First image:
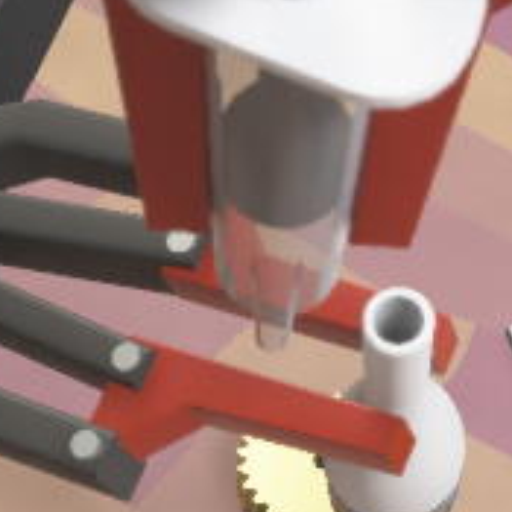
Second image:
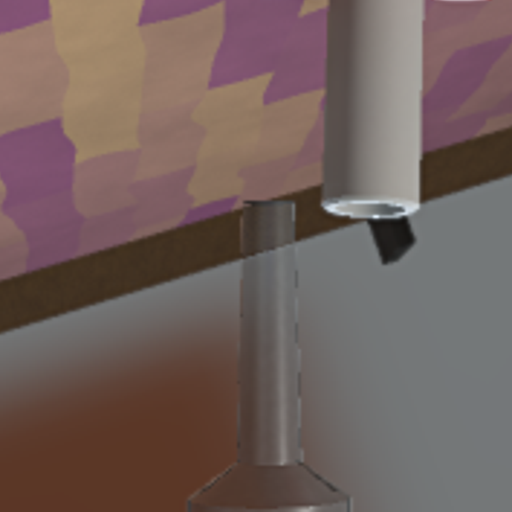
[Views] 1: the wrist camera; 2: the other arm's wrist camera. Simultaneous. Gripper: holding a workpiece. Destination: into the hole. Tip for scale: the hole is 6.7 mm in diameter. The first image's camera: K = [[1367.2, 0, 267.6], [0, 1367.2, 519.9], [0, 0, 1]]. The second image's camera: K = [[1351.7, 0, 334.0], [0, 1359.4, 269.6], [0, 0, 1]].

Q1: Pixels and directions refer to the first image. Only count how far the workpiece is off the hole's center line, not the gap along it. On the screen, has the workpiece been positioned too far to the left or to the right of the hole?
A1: It has been positioned too far to the left.

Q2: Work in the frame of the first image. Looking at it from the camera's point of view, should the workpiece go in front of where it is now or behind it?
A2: behind

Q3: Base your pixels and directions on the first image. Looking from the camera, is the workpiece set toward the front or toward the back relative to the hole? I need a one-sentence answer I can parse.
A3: It is set toward the front.

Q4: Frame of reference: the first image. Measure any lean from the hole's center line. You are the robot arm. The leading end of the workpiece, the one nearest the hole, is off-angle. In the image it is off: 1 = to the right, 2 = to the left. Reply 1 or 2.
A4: 2

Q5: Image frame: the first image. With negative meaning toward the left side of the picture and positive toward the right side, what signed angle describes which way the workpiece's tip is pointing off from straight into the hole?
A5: -6°

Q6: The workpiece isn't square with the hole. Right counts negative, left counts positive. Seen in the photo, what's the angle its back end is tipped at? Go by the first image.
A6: -6°
